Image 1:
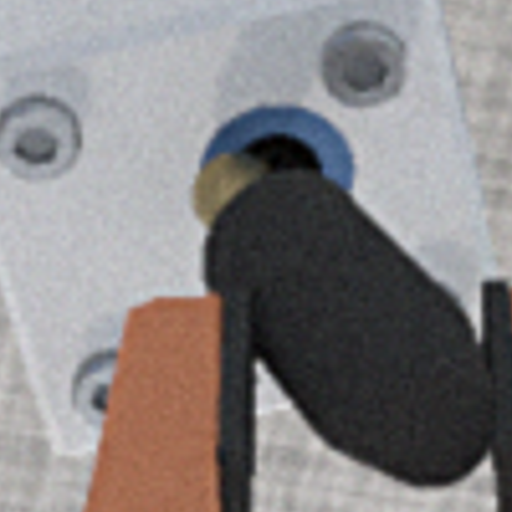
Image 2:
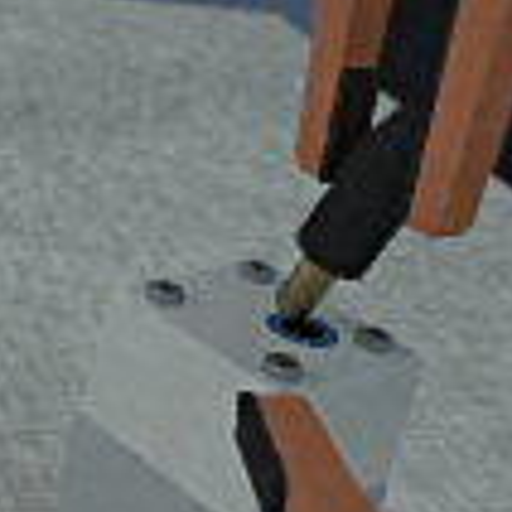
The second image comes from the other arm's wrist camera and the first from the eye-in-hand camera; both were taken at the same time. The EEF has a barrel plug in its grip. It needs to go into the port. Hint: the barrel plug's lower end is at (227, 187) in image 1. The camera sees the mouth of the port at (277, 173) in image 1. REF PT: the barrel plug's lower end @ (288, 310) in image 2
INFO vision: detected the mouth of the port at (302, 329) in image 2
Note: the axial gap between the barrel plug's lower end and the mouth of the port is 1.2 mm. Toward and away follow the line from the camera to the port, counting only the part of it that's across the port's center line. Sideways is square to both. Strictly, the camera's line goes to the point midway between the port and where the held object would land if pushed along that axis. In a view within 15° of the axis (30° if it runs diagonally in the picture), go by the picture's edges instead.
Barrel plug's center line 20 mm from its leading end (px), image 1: (336, 310)
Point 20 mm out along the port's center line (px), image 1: (295, 341)
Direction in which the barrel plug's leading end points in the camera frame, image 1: [-0.34, -0.27, 0.90]
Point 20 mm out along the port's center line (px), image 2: (341, 199)
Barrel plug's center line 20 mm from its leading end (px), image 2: (366, 204)
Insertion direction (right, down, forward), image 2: [-0.15, 0.90, 0.41]
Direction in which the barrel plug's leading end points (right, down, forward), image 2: [-0.36, 0.74, 0.57]
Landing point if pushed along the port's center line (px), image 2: (286, 317)
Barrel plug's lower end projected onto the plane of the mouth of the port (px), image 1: (227, 177)

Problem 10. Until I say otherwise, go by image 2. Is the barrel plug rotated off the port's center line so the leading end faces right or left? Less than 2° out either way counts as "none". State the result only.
Left

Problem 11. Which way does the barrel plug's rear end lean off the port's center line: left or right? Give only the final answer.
Right

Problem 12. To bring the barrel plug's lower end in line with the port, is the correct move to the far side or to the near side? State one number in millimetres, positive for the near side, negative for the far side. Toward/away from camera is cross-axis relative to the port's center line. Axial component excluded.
2.2

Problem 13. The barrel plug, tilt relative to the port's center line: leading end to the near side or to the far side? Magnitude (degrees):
Far side, 7°

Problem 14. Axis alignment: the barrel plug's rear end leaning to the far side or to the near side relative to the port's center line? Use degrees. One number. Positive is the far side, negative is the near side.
-7
